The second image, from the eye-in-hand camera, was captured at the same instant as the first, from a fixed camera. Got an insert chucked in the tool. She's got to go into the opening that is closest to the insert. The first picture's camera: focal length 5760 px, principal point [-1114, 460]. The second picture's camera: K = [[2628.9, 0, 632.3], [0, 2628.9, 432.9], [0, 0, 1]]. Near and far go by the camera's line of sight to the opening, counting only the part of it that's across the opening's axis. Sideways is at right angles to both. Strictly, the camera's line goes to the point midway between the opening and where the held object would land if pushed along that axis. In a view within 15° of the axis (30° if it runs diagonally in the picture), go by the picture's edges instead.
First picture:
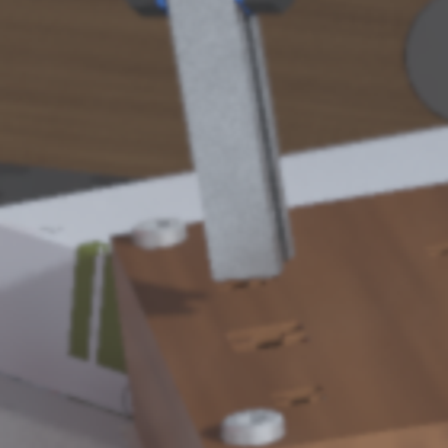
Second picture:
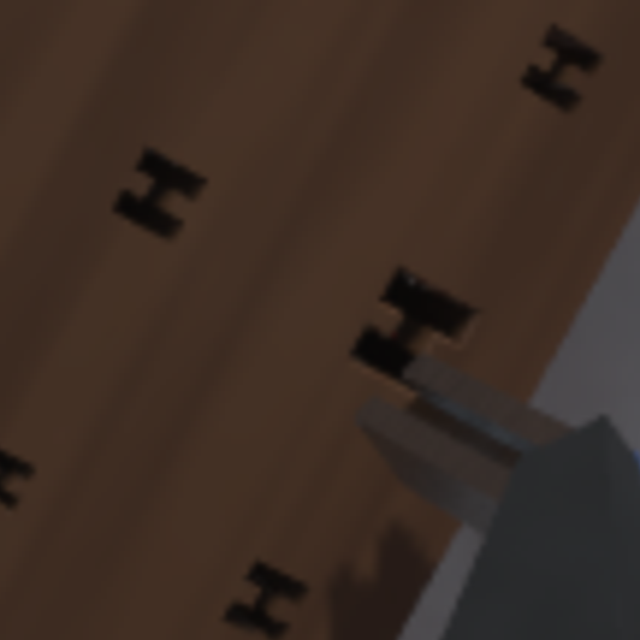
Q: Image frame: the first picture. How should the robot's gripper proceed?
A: Roll the insert 23 degrees counterclockwise, as seen from its tail end. Move the insert 5.5 mm towards the camera. Then push it straight in.
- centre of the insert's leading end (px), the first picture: [254, 269]
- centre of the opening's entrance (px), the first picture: [267, 337]
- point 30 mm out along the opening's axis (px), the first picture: [234, 82]
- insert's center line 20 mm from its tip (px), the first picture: [227, 102]
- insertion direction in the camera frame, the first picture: [0.19, 0.94, 0.27]
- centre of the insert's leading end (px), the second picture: [412, 418]
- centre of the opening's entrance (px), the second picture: [414, 336]
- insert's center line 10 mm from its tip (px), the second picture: [471, 451]
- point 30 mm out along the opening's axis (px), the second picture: [588, 431]
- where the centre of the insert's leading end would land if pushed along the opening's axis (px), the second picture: [379, 398]
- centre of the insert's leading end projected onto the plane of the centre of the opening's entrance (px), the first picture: [261, 323]
